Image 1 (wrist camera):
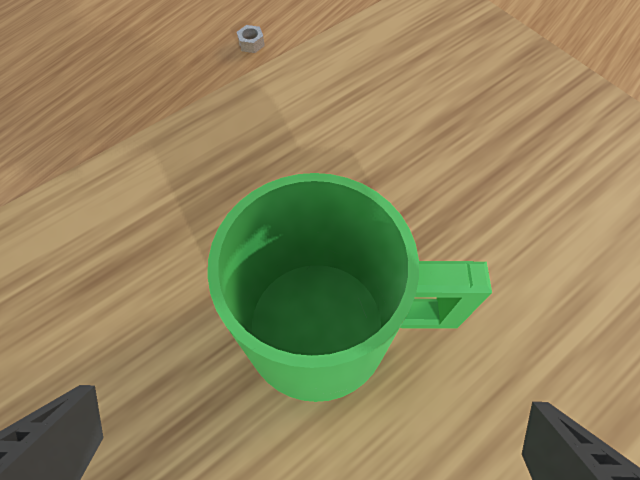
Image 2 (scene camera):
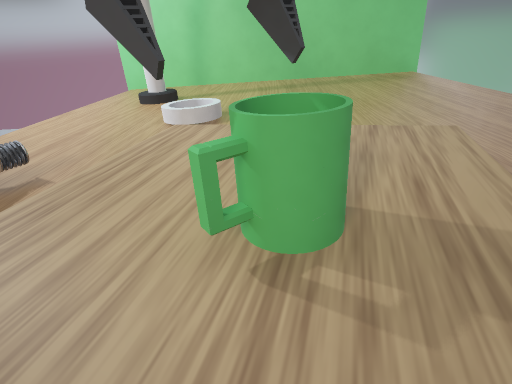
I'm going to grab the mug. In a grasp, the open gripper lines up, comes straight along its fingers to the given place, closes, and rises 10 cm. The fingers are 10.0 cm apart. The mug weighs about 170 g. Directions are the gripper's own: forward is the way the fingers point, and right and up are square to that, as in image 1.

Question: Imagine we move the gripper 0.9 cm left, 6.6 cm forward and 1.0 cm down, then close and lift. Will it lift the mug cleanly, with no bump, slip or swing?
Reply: Yes
